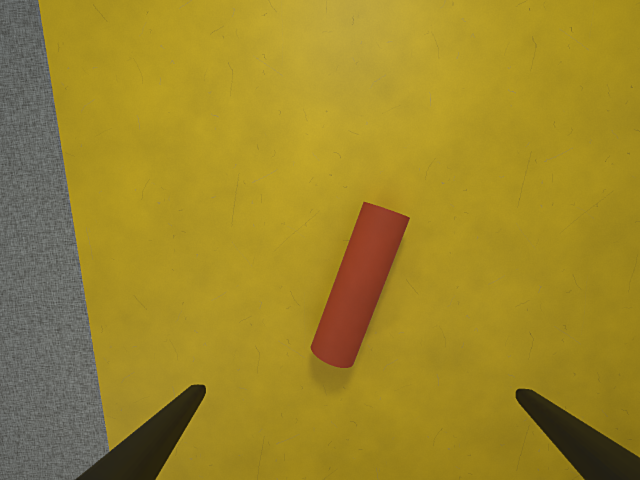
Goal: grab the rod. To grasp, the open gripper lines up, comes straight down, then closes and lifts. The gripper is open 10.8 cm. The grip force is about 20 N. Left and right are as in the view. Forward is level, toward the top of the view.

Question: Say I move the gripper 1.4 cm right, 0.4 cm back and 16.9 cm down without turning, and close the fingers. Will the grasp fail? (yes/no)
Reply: no

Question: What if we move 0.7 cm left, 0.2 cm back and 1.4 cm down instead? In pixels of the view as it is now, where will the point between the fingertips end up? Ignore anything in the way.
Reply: (338, 375)

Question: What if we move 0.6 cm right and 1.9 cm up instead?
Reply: (386, 429)

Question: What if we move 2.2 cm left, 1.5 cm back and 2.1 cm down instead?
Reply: (301, 393)

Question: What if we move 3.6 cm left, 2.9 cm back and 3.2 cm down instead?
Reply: (272, 409)

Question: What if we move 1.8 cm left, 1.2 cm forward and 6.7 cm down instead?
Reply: (315, 299)

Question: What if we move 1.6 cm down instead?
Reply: (354, 368)

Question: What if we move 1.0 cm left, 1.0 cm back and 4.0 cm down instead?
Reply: (330, 361)

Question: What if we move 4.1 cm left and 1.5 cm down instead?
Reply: (251, 368)
